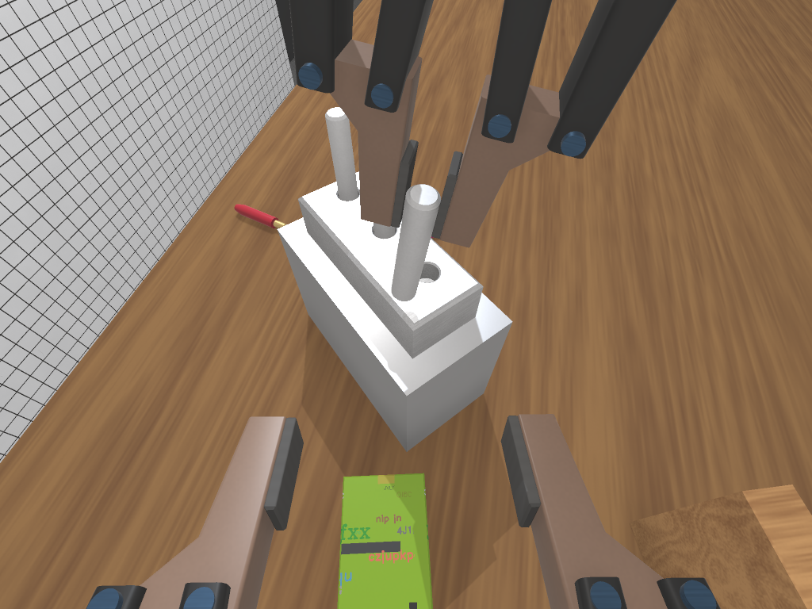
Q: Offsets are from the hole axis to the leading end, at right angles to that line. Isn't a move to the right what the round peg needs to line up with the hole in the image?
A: Yes
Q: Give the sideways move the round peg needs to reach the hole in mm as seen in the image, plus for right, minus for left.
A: +8.8 mm
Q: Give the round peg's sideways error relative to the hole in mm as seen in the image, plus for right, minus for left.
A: -8.8 mm
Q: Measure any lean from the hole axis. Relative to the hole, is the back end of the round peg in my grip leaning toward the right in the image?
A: Yes
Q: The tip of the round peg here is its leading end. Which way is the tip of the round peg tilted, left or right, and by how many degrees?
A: Left, 6.7 degrees
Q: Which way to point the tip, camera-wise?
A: Toward the camera.
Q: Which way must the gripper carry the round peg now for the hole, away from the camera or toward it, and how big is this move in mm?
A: Away from the camera, 16.1 mm.
